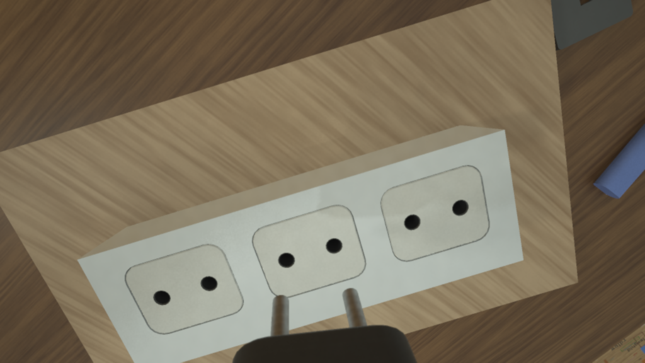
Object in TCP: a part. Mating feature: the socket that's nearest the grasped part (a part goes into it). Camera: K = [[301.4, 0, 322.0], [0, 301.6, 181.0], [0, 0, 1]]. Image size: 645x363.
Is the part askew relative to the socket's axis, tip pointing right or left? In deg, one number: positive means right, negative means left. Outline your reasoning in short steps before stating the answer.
Tip at (315, 296)
10 mm back along its center line: (318, 326)
If it were straight, that would be at (317, 321)
The difference has a component of 1.5 px right
At about 4.11 px/mm, that's 1.5 / 4.11 = 0.4 mm
Its back end leans asin(0.4 / 10) = 2° that way, so its tip points left
Answer: -2
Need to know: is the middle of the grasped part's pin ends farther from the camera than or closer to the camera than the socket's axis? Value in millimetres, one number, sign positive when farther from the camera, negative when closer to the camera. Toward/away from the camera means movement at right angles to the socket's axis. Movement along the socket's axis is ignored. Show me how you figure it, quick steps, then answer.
Tip at (315, 296), socket at (310, 253)
Gap along the axis ≈ 32.4 mm
Pushed straight in, it lands at (312, 244)
Its miss has a component of 8.1 px closer to the camera
Scale that way ≈ 2.42 px/mm
Offset = 8.1 / 2.42 = 3.3 mm
Answer: -3.3
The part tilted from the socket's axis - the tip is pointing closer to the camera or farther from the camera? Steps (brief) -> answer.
If it were straight, the part would be seen about 34° from end-on
It's seen about 44° from end-on
Its back end leans 44 - 34 = 10° farther from the camera, so its tip points closer to the camera
Answer: closer
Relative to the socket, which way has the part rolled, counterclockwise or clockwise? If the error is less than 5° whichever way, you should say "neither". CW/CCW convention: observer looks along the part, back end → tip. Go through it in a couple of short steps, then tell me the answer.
Across its tip, its midline runs from (273, 300) to (357, 292)
Matched to the socket, that would run from (275, 308) to (356, 284)
So it's rolled about 14° clockwise
Answer: clockwise
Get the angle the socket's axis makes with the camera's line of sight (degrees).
27
